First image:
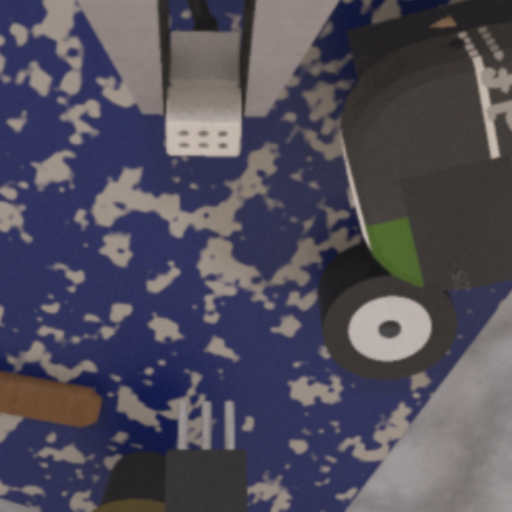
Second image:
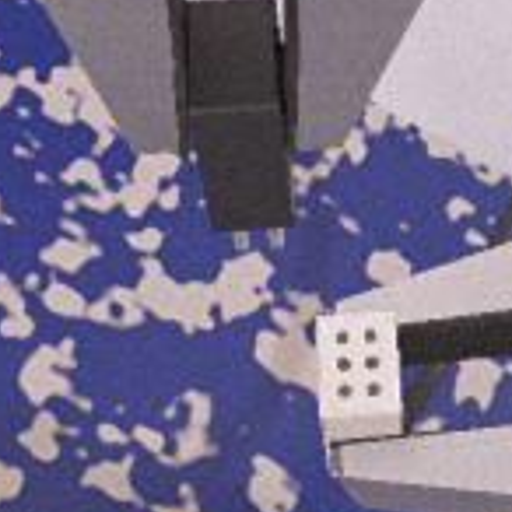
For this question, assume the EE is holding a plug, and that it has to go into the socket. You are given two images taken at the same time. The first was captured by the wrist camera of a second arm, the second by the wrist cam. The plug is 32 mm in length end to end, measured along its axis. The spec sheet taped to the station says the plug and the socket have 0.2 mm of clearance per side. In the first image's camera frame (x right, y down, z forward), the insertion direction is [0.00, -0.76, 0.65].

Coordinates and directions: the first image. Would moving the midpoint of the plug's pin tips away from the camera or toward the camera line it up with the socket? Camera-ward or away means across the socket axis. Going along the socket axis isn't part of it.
toward
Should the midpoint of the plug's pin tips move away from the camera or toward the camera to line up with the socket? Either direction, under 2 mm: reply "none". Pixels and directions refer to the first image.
toward
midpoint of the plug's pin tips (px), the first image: [206, 407]
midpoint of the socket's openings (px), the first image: [203, 140]
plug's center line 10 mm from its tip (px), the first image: [206, 474]
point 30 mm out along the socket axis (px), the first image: [200, 292]
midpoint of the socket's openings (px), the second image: [357, 362]
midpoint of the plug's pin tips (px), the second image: [258, 211]
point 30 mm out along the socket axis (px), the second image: [345, 258]
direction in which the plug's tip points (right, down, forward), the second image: [0.09, 0.49, 0.87]
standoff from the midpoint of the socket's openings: 45.1 mm
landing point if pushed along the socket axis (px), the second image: [290, 376]
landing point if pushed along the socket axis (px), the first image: [210, 167]
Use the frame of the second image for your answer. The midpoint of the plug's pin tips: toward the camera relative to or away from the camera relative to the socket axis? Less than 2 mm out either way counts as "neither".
neither
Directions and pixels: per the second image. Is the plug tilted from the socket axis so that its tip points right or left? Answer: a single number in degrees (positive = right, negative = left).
-1
